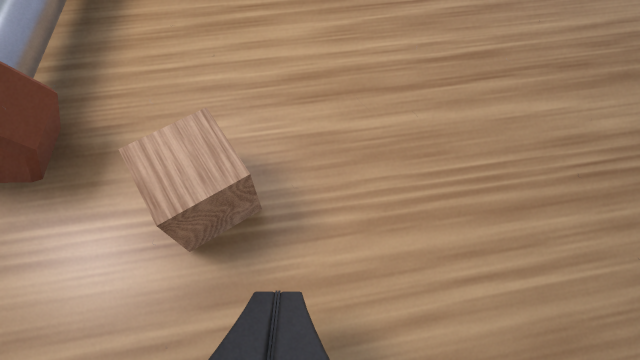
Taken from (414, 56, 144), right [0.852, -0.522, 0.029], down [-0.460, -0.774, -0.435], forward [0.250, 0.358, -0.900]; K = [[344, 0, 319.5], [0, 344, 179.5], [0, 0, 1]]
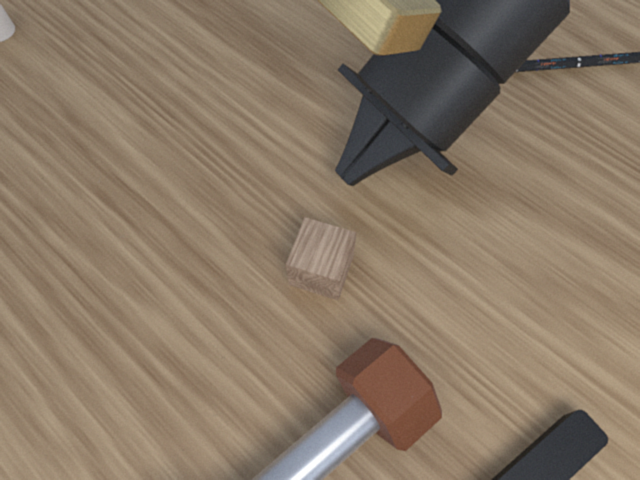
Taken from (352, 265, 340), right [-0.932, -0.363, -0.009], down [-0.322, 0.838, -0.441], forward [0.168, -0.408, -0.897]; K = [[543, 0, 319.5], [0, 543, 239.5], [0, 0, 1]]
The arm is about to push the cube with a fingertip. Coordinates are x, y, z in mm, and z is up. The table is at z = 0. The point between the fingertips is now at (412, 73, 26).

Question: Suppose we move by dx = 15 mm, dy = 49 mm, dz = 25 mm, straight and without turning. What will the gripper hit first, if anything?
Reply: Nothing

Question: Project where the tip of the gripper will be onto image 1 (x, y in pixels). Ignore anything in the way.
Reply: (238, 125)

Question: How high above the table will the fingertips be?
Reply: 52 mm
